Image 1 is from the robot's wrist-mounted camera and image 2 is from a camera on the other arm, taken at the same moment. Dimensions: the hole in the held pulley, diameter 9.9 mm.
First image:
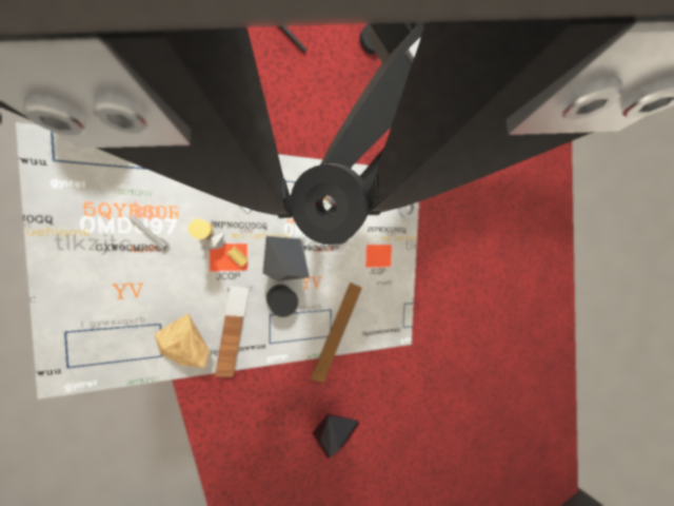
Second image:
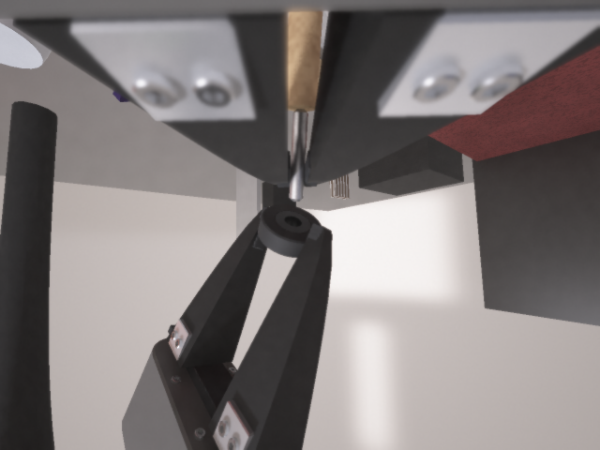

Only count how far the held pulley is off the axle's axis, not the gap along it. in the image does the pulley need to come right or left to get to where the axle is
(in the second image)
right

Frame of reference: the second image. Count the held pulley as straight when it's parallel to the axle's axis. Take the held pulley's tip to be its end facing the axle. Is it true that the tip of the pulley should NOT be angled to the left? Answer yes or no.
no

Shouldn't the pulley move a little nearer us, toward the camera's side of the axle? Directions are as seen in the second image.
Yes

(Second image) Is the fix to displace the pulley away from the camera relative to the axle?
No

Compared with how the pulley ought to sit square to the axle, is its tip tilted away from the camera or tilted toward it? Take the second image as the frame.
Toward it

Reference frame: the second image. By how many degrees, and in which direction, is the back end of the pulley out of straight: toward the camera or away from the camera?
17°, away from the camera

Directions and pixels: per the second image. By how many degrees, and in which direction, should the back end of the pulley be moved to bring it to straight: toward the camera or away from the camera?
17°, toward the camera
